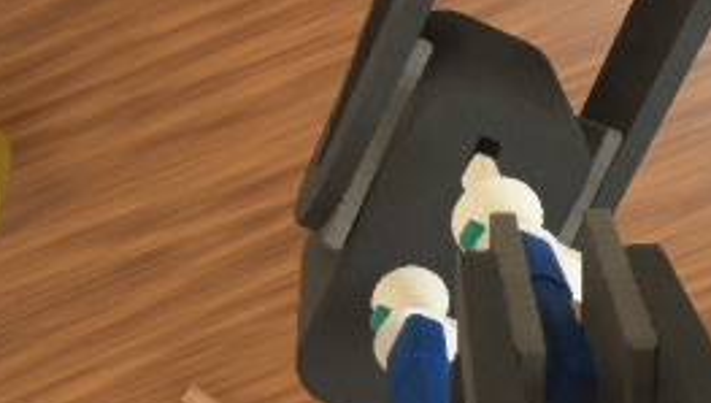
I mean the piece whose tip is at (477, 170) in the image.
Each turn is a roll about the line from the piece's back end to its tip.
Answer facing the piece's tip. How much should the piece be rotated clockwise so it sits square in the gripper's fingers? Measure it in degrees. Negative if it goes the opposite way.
30
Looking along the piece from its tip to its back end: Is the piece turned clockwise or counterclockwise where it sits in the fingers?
counterclockwise
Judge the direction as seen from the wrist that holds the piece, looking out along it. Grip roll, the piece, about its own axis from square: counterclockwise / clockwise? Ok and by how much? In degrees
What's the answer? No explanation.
clockwise, 30 degrees
